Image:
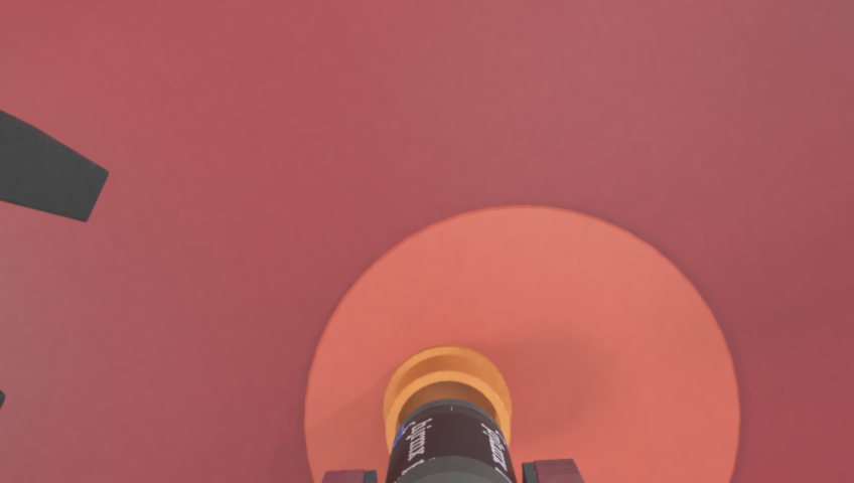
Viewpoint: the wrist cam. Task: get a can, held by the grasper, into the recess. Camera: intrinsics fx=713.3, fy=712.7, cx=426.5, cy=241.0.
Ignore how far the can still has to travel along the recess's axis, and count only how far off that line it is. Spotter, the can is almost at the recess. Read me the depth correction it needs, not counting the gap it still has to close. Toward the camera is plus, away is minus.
-5.2 mm
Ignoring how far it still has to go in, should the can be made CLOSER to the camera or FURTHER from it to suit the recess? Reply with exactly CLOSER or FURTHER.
FURTHER
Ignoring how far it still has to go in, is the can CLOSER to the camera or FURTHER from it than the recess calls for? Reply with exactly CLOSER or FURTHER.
CLOSER
